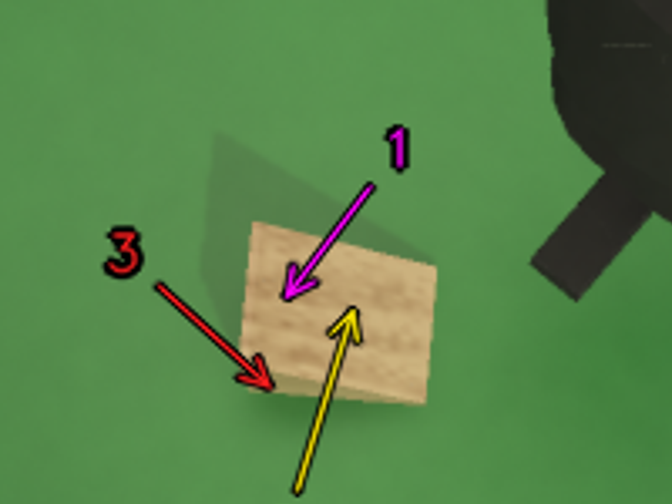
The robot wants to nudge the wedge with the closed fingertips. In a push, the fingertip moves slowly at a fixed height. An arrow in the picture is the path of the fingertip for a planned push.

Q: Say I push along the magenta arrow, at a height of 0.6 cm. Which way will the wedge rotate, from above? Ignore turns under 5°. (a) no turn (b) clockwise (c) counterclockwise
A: c
